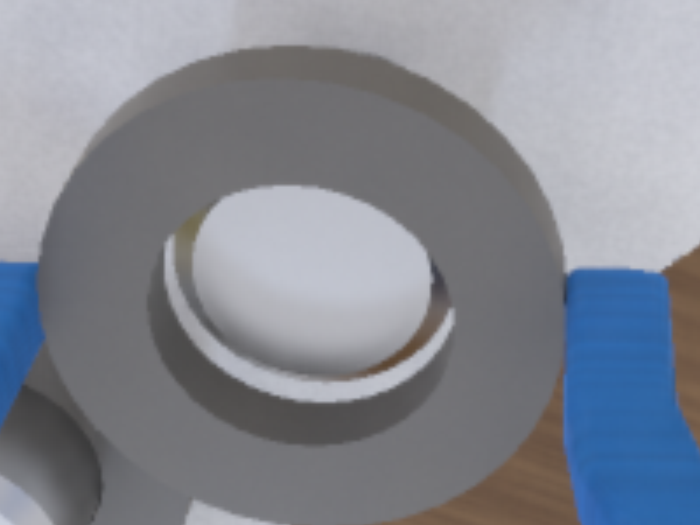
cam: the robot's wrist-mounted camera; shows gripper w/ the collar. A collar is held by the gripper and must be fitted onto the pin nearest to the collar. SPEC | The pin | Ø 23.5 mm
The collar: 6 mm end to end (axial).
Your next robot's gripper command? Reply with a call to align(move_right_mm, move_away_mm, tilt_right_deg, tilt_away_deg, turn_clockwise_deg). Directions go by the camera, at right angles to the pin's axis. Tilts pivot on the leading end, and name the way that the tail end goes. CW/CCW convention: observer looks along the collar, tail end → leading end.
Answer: align(-0.1, -0.2, 0, 0, 0)
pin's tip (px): (311, 277)
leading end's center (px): (311, 280)
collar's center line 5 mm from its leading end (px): (302, 313)
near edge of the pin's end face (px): (339, 175)
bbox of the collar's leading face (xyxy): [58, 44, 566, 482]
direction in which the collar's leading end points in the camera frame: [0.06, -0.54, 0.84]
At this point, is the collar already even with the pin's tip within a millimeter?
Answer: yes
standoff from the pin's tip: 0 mm
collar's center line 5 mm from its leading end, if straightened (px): (302, 313)
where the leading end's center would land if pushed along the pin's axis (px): (312, 279)
